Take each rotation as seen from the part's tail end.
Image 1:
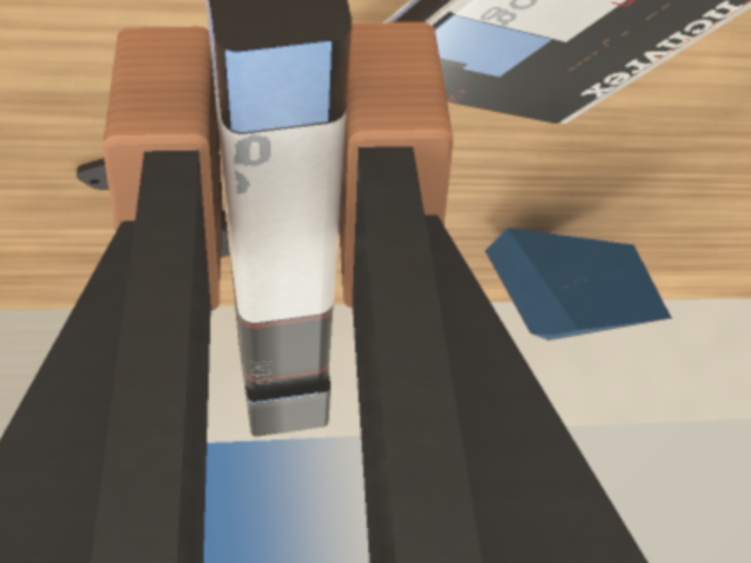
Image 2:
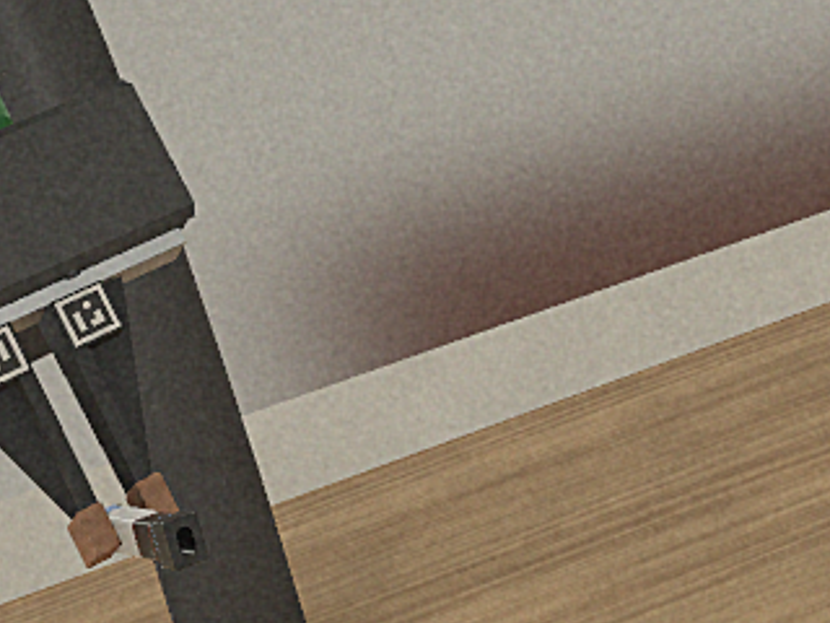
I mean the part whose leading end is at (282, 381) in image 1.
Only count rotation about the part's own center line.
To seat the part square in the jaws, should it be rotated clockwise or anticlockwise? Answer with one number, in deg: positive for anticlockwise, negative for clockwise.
-7
